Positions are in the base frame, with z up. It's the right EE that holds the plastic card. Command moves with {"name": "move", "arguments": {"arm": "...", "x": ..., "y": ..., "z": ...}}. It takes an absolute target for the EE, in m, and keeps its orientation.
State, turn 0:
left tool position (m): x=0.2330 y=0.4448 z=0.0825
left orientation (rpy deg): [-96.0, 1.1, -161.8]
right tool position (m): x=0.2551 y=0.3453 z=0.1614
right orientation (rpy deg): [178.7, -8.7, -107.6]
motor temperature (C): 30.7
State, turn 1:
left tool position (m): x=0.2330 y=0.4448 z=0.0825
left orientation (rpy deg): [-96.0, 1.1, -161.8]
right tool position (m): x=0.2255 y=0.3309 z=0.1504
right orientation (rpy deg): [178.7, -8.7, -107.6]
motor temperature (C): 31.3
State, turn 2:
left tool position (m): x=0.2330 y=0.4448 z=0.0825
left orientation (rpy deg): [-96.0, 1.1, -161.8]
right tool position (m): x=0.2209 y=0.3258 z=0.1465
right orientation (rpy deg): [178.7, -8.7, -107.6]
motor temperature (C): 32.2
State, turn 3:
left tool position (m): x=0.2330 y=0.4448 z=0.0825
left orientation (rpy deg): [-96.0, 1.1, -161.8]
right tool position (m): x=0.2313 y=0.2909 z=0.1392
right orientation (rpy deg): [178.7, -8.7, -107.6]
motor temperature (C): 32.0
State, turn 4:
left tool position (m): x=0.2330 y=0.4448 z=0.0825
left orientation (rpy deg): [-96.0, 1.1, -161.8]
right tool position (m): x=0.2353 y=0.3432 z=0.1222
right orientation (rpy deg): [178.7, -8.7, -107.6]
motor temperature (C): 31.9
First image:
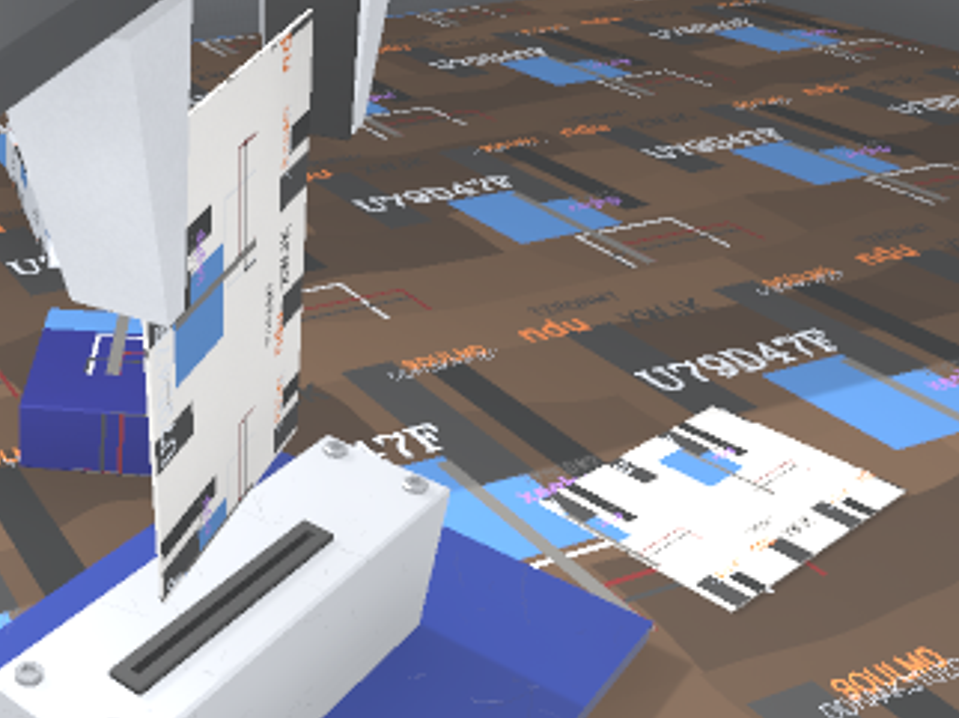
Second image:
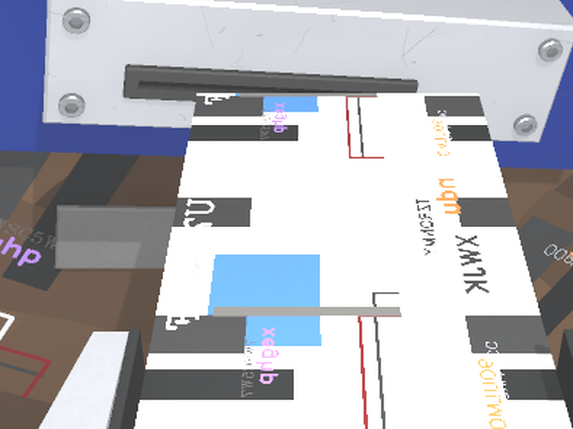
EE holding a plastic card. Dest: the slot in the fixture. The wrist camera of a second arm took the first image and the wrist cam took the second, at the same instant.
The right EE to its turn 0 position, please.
{"name": "move", "arguments": {"arm": "right", "x": 0.2551, "y": 0.3453, "z": 0.1614}}
